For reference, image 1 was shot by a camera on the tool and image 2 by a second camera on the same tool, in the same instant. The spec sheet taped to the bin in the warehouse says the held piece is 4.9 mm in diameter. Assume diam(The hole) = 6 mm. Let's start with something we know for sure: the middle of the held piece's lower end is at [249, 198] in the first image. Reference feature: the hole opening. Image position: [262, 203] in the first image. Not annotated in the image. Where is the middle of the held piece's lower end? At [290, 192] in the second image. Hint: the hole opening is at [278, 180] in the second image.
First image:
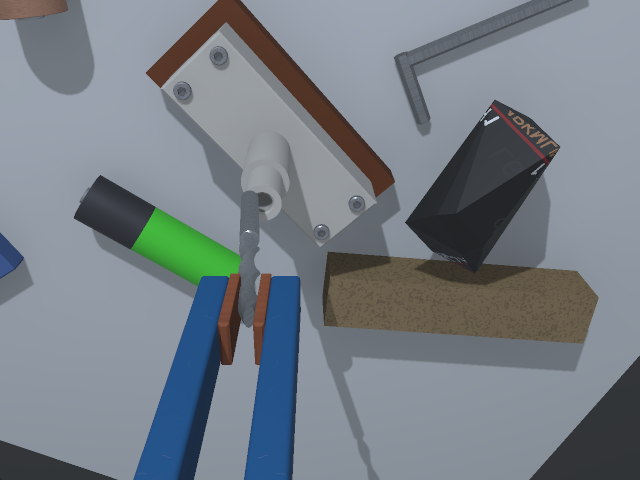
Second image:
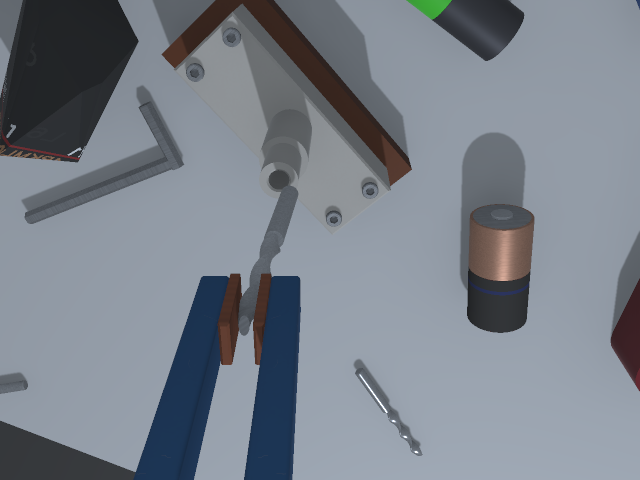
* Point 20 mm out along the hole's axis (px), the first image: [258, 232]
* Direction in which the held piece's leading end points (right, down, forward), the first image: [-0.10, -0.42, 0.90]
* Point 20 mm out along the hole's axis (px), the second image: [271, 209]
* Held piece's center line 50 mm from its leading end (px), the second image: [257, 286]
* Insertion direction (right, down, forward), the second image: [0.03, -0.45, 0.89]
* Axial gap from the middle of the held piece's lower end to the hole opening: 2 mm
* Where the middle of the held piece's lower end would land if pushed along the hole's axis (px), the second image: [290, 189]
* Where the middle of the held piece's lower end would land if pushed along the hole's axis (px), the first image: [250, 194]
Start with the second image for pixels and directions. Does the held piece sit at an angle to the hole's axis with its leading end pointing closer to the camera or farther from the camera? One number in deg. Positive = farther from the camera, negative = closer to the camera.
-1.9
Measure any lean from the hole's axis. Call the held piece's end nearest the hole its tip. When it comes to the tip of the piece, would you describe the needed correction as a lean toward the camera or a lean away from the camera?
Away
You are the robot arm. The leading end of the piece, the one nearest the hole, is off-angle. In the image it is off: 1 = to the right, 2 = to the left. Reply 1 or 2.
1
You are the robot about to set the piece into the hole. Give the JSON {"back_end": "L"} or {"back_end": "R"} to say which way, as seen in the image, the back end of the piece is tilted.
{"back_end": "L"}
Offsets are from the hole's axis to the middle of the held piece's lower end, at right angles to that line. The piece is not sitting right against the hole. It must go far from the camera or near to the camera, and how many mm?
Near to the camera, by 2 mm.
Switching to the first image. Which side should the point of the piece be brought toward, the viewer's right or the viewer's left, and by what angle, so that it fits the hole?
The viewer's right, 3.6°
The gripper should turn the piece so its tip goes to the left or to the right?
So the tip goes to the right.
